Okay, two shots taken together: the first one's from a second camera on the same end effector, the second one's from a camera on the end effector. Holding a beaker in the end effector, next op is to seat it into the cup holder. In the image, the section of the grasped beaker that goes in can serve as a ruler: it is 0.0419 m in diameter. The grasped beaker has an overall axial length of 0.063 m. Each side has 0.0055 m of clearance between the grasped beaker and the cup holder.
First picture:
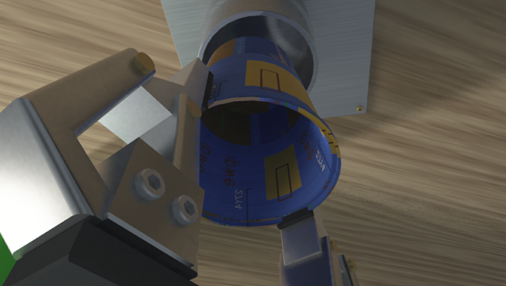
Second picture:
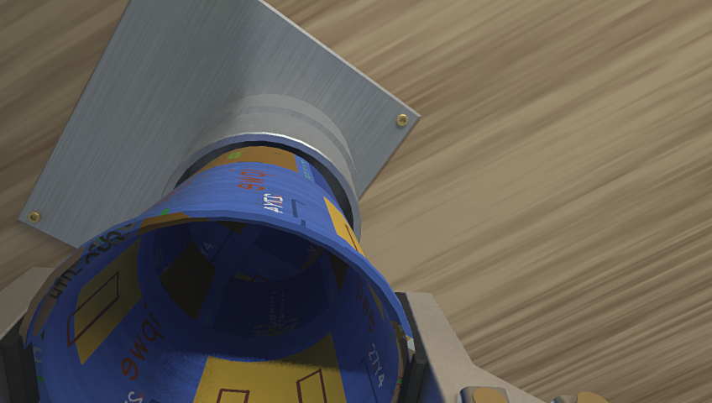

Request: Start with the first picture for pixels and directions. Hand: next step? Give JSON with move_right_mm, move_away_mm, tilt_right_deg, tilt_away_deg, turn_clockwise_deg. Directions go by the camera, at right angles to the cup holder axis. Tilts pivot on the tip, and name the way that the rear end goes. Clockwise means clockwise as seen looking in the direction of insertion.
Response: {"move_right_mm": 3.8, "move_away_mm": -2.7, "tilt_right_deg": 0, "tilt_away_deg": 0, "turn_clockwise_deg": 0}
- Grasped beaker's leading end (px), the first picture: x=249, y=78
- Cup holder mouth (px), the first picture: x=257, y=71
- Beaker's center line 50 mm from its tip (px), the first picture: x=249, y=147
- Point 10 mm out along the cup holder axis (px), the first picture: x=257, y=82
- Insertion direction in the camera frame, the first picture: [0.00, -0.65, 0.76]
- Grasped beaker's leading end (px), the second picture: x=262, y=218
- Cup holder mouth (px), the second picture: x=261, y=230
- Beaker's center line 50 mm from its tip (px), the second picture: x=238, y=332
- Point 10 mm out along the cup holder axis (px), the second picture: x=258, y=246
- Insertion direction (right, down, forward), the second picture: [-0.10, -0.37, 0.92]
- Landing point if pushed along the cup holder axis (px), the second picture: x=262, y=215
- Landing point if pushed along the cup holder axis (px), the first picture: x=249, y=76
